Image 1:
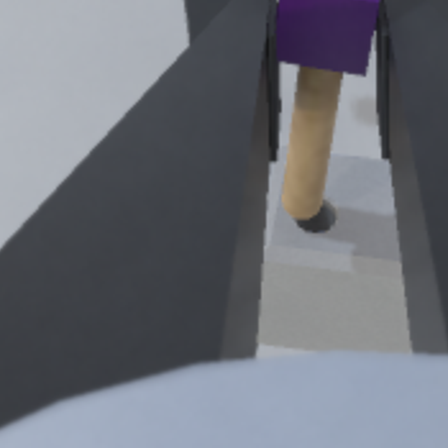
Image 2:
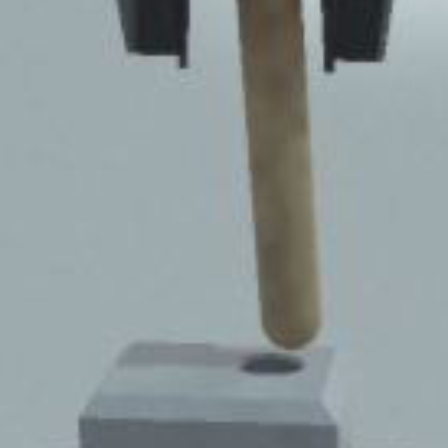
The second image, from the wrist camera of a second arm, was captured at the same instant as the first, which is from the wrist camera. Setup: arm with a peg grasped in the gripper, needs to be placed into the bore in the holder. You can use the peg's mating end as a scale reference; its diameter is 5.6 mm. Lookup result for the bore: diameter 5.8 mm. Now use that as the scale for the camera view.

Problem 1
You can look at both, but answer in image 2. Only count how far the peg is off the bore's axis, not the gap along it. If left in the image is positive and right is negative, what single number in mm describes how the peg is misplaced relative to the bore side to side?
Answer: -2.1 mm
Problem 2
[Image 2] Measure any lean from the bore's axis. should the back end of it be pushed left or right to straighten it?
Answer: right
